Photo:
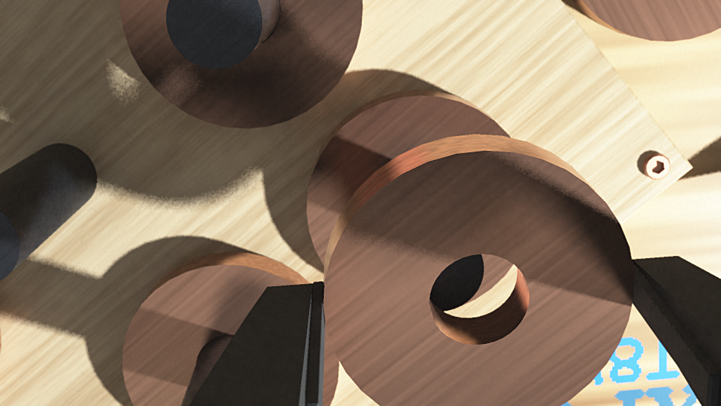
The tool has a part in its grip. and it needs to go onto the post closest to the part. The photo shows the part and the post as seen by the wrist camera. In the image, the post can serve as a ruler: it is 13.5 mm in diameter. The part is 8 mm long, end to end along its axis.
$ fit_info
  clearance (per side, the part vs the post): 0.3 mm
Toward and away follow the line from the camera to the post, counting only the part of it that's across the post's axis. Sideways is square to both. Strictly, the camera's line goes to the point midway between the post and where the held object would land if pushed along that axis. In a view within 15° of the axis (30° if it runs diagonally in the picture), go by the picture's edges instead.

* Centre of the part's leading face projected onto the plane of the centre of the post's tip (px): (466, 266)
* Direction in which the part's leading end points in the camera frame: [-0.03, -0.35, 0.94]
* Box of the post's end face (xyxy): [395, 228, 484, 311]
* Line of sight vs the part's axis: 27°
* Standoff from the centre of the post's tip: 3.9 mm
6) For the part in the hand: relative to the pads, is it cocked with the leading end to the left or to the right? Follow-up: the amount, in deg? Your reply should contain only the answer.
Left, 1°
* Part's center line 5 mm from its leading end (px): (475, 290)
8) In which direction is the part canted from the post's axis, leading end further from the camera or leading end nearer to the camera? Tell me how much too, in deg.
Nearer, 5°
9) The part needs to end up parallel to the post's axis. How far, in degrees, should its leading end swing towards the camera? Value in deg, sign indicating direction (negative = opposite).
-5
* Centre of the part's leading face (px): (470, 275)
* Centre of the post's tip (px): (439, 270)
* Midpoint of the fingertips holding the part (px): (471, 282)
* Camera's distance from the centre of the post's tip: 13.3 cm
